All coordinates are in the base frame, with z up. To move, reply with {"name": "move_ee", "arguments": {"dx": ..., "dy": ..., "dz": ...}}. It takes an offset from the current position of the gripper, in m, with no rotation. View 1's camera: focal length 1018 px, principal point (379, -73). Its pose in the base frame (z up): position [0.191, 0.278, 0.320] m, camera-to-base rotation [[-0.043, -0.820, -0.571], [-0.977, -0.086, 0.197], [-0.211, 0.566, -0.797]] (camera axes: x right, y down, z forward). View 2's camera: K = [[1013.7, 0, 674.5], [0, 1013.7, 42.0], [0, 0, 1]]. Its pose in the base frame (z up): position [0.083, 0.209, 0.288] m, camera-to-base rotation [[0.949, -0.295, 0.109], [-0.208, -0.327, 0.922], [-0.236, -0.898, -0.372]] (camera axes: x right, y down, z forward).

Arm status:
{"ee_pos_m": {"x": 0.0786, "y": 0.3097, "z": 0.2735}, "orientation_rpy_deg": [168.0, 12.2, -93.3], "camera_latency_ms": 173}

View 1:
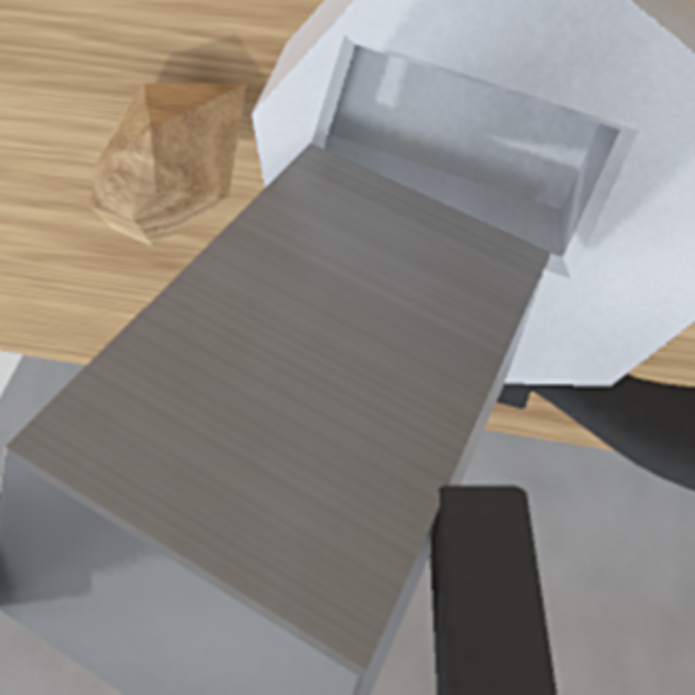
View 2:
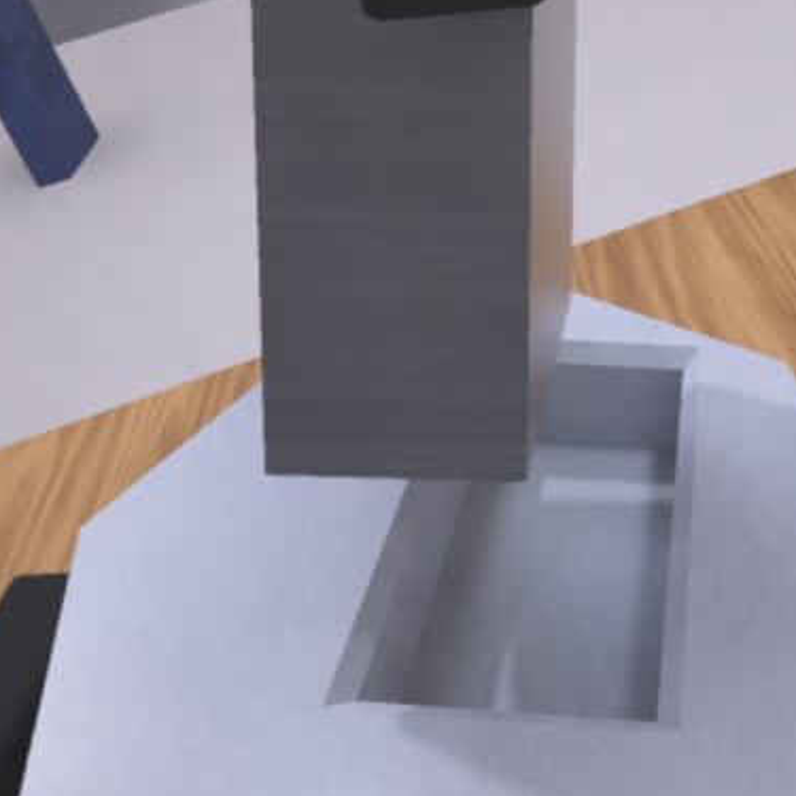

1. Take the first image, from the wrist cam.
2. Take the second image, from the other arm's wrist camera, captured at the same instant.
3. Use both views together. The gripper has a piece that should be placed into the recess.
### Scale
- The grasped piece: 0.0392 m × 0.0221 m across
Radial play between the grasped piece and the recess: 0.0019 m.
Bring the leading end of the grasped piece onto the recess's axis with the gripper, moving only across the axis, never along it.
{"name": "move_ee", "arguments": {"dx": 0.0091, "dy": -0.0066, "dz": -0.0028}}
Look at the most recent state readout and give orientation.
[168.0, 12.2, -93.3]
